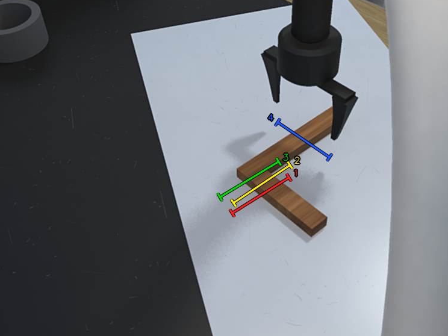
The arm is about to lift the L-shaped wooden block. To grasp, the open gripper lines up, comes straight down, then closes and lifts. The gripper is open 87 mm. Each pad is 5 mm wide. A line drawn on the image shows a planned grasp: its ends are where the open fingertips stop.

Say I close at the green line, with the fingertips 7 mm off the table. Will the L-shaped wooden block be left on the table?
Yes.
